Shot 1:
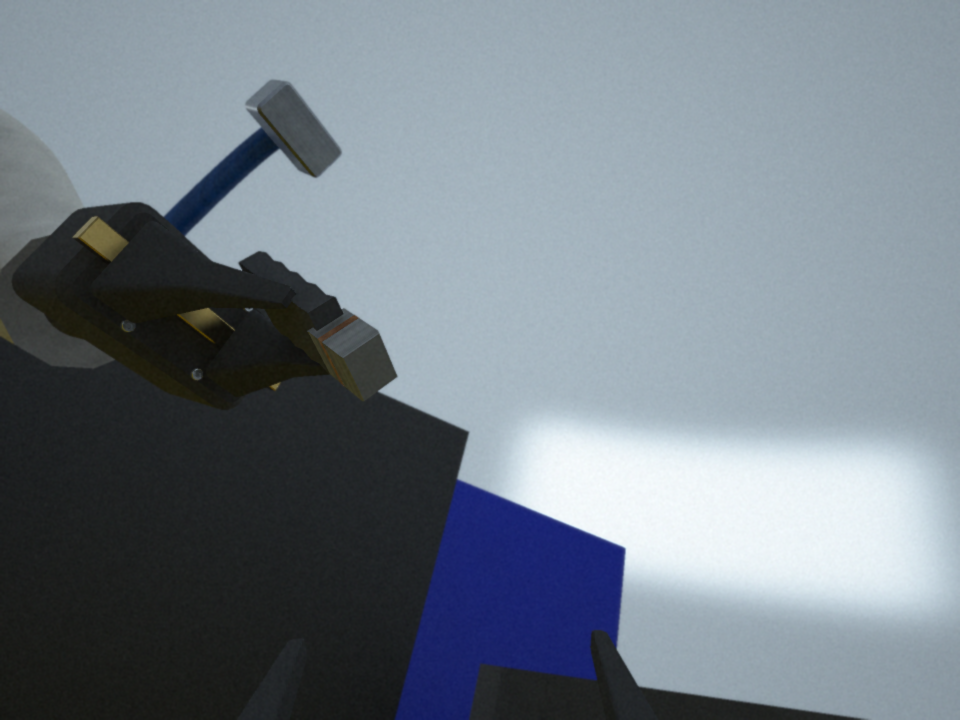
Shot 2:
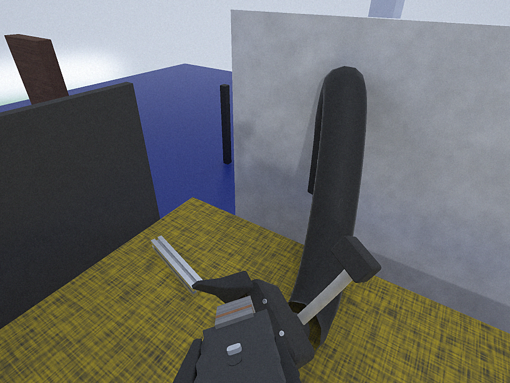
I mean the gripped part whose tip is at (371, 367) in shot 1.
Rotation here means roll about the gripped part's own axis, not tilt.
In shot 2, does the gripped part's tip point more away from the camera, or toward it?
Away
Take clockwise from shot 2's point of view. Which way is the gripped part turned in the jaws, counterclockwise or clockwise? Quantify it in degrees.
Counterclockwise, 16°
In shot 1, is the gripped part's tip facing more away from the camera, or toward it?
Toward
